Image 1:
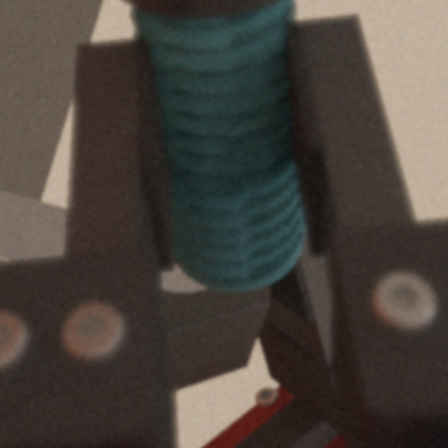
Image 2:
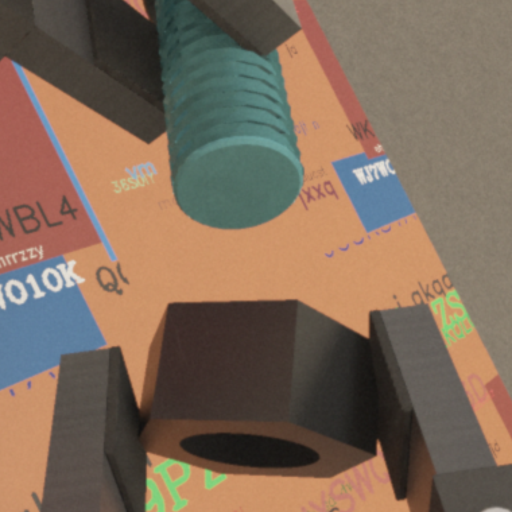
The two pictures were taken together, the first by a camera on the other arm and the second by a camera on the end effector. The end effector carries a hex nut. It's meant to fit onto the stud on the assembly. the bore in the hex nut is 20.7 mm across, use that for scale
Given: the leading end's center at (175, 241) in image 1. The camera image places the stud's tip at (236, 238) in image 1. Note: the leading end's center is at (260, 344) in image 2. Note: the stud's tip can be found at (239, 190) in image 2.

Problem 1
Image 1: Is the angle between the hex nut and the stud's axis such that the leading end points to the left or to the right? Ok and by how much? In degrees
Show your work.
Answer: Leading end at (175, 241)
10 mm back along its center line: (165, 280)
If it were straight, that would be at (181, 280)
The difference has a component of 15.4 px to the left
At about 5.79 px/mm, that's 15.4 / 5.79 = 2.7 mm
Its tail end leans asin(2.7 / 10) = 16° that way, so its leading end points to the right
So: Right, 16°
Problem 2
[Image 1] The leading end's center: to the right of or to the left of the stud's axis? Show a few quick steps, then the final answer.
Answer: Leading end at (175, 241), stud at (236, 238)
Gap along the axis ≈ 16.1 mm
Pushed straight on, it lands at (164, 172)
Its miss has a component of 62.7 px to the left
Scale that way ≈ 6.68 px/mm
Offset = 62.7 / 6.68 = 9.4 mm
So: Left
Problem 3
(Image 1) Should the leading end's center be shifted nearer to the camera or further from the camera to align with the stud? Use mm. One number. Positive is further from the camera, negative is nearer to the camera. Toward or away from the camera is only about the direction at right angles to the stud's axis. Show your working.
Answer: Image 1: leading end at (175, 241), stud at (236, 238)
Image 2: leading end at (260, 344), stud at (239, 190)
Let g be the gap along the axis, d the offset away from image 1's camera, and s the offset to the right in image 1
s ≈ -9.4 mm
In image 1 it looks -0.4 mm out along the axis: 0.65 g - 0.75 d - 0.04 s = -0.4
In image 2 it looks 23.8 mm out along the axis: 0.74 g + 0.58 d - 0.34 s = 23.8
Solving: g = 16.1 mm, d = 15.0 mm
So: -15.0
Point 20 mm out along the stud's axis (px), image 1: (244, 324)
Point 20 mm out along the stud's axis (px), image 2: (256, 302)
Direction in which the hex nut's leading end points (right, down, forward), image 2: [0.09, -0.91, 0.40]
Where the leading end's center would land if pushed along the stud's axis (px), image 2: (247, 261)
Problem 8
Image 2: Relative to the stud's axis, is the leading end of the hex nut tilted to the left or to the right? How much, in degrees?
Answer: Right, 13°
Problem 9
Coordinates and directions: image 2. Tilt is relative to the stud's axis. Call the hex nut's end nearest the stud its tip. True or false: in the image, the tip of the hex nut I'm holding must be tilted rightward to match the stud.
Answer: False
